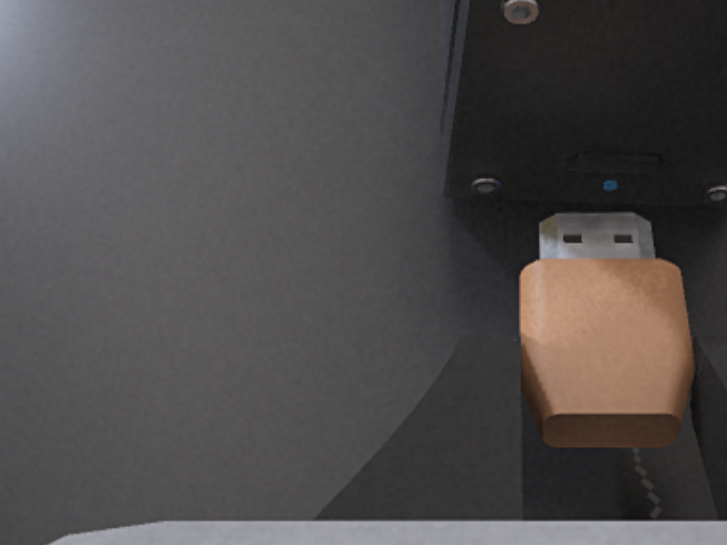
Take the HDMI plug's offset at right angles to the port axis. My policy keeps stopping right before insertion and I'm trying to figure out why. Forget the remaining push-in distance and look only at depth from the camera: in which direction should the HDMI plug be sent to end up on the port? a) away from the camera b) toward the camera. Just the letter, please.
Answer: a

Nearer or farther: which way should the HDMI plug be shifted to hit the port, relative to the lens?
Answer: Farther

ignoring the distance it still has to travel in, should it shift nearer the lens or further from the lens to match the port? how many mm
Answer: further from the lens, 3 mm

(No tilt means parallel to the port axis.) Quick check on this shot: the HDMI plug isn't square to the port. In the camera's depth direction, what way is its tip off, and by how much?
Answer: Away from the camera, 9°

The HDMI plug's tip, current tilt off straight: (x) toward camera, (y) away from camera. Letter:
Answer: y

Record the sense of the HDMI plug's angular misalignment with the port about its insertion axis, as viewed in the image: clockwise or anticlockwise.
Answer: anticlockwise

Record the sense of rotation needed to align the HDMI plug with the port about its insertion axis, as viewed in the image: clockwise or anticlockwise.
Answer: clockwise

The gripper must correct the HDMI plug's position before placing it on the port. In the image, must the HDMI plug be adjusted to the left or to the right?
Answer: To the right
